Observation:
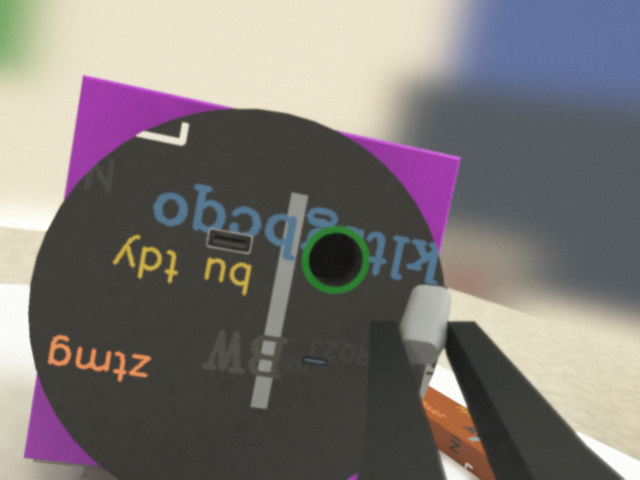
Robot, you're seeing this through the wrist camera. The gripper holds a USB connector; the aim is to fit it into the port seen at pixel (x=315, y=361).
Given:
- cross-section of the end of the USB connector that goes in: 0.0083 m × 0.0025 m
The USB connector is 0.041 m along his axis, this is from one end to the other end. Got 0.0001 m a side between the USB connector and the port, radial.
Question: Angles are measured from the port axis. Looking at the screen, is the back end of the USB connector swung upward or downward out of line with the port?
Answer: downward

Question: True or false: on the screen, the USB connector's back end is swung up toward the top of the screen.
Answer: False

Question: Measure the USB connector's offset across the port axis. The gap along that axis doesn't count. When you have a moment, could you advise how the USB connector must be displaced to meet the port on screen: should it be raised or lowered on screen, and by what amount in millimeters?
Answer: Lowered, 25.1 mm

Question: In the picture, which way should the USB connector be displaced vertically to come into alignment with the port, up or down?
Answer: Down

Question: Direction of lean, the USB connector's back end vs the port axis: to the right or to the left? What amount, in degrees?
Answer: 24 degrees left

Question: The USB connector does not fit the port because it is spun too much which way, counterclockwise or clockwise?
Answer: counterclockwise

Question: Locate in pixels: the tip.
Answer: (433, 287)

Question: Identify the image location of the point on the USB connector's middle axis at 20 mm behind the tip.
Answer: (426, 315)

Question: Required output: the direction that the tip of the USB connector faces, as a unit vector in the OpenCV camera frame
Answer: [0.28, -0.27, 0.92]

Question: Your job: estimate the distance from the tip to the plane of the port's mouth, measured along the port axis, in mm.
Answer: 11.6

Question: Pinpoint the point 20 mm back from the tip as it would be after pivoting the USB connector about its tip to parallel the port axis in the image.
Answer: (460, 303)

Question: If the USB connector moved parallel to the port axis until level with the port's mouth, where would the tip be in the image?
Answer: (420, 280)
